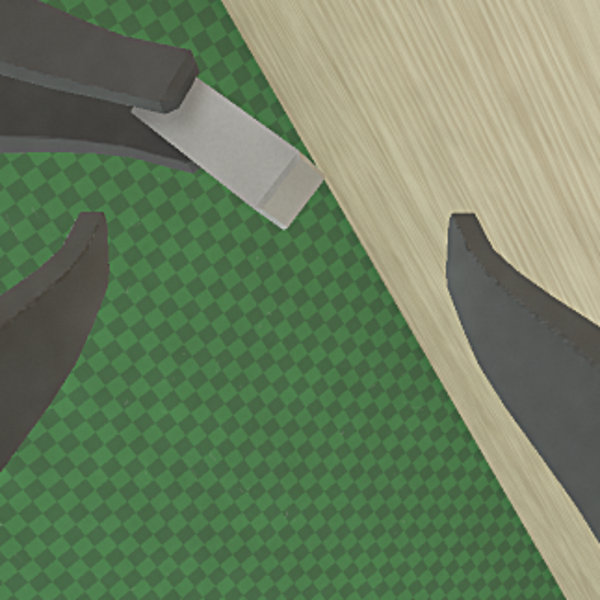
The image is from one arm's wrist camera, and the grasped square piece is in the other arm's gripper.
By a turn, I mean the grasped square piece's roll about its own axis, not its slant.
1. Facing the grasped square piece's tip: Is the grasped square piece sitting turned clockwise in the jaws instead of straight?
No
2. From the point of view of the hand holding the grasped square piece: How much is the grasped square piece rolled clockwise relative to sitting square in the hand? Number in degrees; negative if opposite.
+18.0
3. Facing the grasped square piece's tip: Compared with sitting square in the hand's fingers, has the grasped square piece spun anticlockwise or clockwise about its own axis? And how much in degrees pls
18.0 degrees anticlockwise
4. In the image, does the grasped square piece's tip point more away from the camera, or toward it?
Toward
